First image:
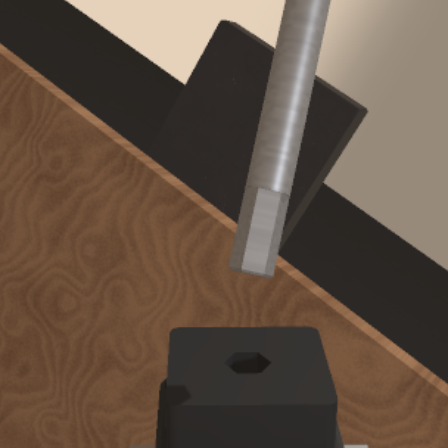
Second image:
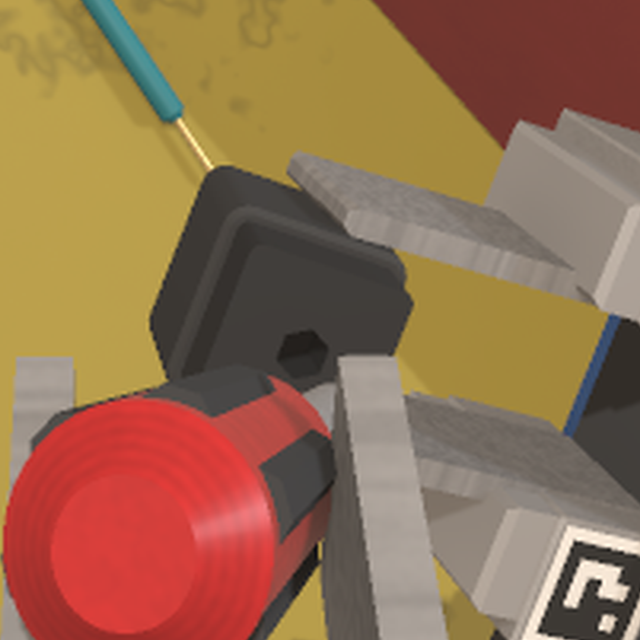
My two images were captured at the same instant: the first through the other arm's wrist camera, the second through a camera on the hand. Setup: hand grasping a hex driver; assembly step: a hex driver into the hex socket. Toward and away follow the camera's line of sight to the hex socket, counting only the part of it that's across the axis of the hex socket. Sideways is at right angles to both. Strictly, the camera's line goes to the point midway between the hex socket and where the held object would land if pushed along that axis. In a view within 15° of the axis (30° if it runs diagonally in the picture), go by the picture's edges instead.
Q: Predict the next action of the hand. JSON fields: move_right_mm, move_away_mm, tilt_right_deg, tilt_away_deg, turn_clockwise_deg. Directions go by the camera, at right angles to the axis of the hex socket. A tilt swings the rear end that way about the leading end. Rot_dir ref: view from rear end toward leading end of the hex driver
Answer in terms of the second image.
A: {"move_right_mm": -0.8, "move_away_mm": -0.8, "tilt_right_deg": 6, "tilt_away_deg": 27, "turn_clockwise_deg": -1}
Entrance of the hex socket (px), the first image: (247, 362)
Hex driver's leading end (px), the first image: (250, 274)
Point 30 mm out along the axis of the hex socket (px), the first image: (250, 127)
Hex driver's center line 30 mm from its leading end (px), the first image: (301, 32)
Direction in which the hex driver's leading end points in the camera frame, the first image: [-0.21, 0.97, -0.10]
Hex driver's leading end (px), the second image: (339, 407)
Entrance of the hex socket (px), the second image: (302, 354)
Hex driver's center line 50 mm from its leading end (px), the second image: (282, 446)
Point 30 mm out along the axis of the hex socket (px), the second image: (372, 486)
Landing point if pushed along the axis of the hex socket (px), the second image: (312, 357)
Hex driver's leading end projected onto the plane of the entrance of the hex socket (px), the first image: (248, 367)
